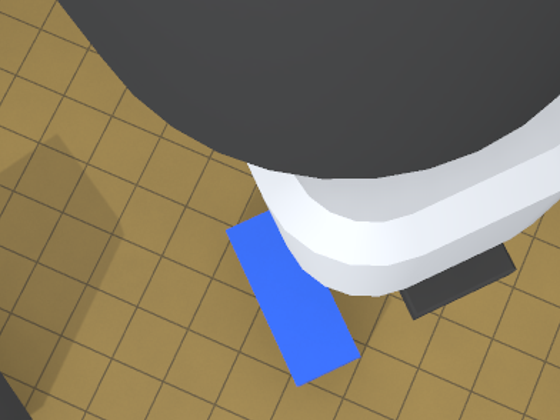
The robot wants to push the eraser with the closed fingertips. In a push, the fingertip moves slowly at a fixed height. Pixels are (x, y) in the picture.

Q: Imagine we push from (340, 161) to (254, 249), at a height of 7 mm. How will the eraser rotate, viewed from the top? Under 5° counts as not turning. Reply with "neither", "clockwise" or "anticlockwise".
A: anticlockwise
